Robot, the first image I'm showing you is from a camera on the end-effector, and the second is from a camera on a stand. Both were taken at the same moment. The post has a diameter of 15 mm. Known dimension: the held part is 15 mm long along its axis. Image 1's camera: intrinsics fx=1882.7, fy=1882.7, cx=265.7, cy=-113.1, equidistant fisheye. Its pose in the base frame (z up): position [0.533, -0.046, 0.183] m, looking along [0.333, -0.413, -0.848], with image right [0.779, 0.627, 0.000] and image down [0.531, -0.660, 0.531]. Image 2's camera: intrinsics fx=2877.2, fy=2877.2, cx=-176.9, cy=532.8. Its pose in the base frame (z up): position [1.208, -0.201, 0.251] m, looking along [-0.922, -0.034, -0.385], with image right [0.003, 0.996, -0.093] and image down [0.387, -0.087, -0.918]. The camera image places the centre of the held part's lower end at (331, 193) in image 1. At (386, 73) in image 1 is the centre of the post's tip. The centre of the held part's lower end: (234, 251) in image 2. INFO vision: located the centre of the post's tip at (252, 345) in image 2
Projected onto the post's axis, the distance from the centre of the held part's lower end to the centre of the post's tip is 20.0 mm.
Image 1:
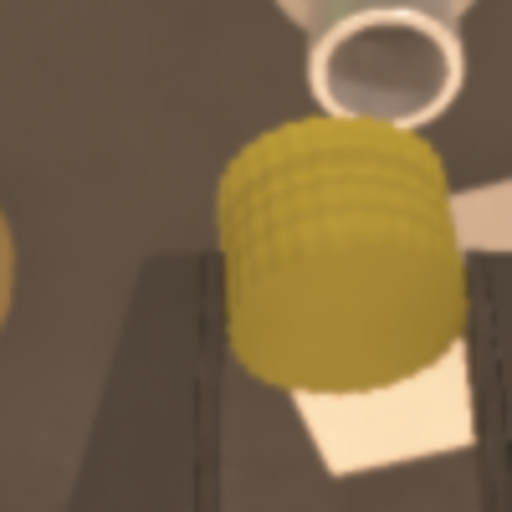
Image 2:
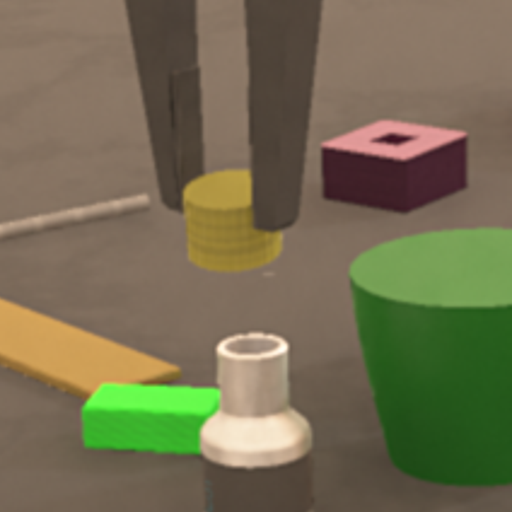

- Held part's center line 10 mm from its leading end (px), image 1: (343, 281)
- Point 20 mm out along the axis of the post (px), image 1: (398, 210)
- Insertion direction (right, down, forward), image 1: [0.00, -0.53, 0.85]
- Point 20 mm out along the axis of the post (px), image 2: (248, 258)
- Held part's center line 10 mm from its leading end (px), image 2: (231, 209)
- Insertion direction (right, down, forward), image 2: [0.09, 0.92, 0.39]
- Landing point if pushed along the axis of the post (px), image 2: (238, 337)
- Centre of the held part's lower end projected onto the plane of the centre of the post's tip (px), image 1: (325, 57)

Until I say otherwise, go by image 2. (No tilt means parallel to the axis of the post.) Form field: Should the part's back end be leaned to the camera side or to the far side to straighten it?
The back end should be leaned 8.1° to the far side.

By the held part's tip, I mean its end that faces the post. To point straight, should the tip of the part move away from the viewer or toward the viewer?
toward

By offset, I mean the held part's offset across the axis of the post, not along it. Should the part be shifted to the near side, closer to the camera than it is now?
Yes

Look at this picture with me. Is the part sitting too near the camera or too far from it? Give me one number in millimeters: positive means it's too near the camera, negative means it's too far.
-6 mm

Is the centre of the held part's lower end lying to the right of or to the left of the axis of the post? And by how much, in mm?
3 mm left
